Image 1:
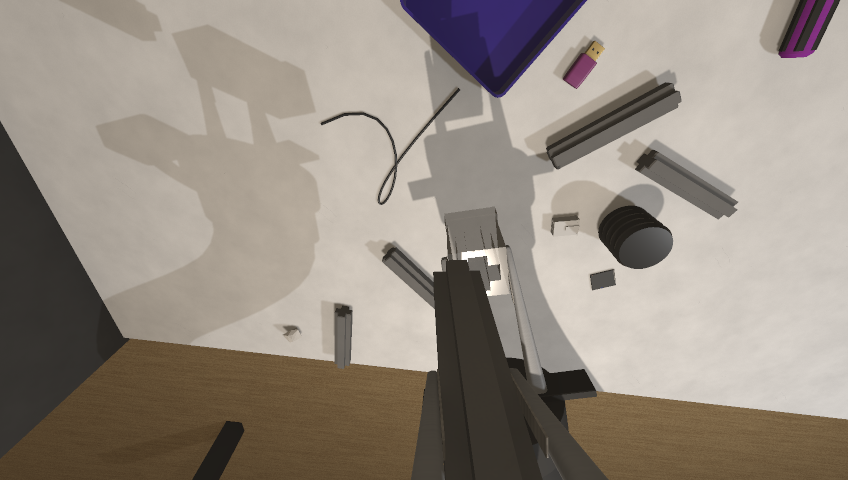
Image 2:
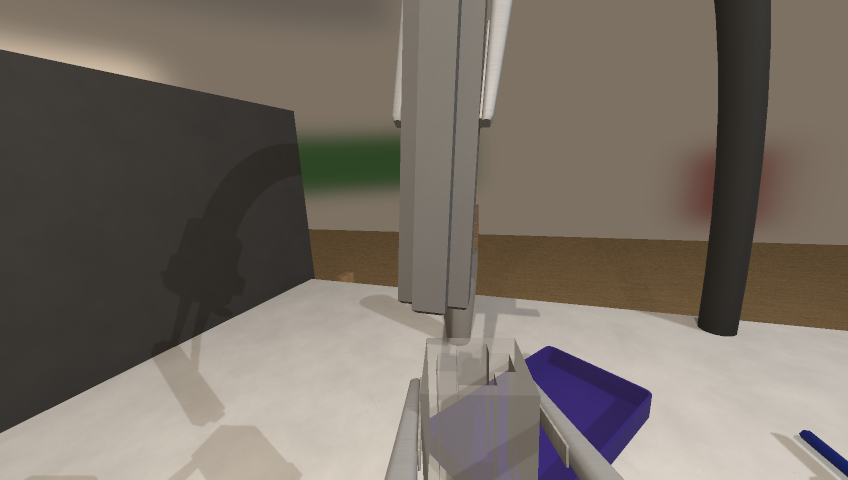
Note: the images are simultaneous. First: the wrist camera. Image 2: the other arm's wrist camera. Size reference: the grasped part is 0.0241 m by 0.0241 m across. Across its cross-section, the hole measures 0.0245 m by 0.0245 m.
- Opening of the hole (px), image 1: x=479, y=274
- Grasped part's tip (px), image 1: x=455, y=278
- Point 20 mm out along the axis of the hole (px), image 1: x=482, y=296
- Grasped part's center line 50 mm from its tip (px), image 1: x=468, y=351
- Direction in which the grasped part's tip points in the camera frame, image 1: [-0.01, -0.46, 0.89]
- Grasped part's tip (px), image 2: x=434, y=302
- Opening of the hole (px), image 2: x=474, y=361
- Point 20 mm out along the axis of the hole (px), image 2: x=473, y=303
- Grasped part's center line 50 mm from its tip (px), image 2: x=440, y=157
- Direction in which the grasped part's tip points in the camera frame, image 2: [-0.03, 0.98, 0.17]
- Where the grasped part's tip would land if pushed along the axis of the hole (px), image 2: x=436, y=345
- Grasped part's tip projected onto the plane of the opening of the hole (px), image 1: x=455, y=261

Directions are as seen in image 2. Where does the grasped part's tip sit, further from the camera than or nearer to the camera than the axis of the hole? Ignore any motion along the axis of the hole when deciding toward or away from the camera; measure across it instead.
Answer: Further

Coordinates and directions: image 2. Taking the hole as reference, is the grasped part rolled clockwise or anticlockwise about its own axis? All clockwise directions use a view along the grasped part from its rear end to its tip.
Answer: Clockwise

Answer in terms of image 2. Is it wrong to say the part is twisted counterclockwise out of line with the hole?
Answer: Yes

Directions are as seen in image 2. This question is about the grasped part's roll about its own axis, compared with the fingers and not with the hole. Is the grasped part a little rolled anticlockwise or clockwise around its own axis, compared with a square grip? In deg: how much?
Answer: 0 deg

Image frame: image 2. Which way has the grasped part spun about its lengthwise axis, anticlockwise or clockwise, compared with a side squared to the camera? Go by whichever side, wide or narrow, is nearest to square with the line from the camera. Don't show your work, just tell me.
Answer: Clockwise
